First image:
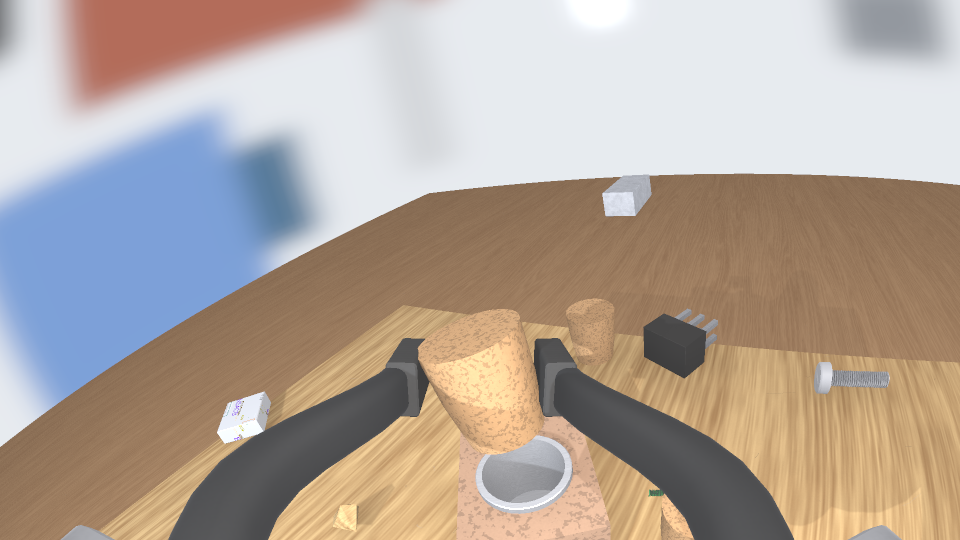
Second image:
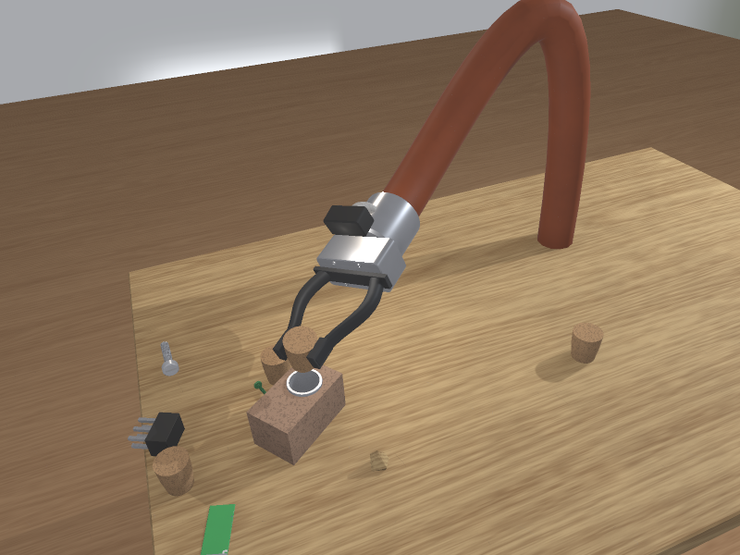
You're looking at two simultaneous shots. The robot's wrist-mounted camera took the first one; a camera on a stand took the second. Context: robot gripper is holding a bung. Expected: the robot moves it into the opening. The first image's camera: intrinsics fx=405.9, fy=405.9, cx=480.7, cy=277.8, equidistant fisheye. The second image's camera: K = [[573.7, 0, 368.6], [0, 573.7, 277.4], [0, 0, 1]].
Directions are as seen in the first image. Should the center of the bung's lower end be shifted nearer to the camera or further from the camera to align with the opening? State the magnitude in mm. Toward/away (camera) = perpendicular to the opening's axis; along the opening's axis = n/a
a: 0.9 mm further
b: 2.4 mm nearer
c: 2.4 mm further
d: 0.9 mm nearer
c
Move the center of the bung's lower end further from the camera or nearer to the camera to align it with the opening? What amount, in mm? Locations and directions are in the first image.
2.4 mm further
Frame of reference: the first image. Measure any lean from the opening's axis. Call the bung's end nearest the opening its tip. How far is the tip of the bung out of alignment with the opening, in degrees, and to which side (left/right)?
6 degrees, right
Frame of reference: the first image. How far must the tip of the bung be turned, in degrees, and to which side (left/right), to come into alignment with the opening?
6 degrees, left
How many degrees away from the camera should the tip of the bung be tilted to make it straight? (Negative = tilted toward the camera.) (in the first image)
9°
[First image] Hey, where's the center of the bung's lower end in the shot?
(506, 427)
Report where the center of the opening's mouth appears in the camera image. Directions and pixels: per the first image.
(522, 469)
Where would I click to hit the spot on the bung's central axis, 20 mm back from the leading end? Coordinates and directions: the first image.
(485, 379)
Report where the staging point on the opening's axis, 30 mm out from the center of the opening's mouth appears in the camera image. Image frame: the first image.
(508, 414)
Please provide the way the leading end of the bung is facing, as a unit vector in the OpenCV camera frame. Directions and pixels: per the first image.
[0.34, 0.91, 0.23]
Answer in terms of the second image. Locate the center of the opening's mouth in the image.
(304, 381)
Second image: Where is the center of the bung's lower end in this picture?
(304, 361)
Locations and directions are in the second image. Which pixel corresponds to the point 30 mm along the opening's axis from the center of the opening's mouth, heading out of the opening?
(300, 360)
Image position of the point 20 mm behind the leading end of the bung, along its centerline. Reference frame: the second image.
(301, 349)
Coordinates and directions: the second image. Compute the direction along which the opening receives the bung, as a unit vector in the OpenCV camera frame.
[0.05, 0.81, 0.59]
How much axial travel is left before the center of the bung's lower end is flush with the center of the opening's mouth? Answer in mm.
26.5 mm
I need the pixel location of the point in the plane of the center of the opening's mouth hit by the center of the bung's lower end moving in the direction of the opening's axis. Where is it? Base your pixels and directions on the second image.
(306, 380)
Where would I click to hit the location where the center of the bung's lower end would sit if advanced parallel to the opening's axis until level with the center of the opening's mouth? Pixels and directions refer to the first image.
(519, 474)
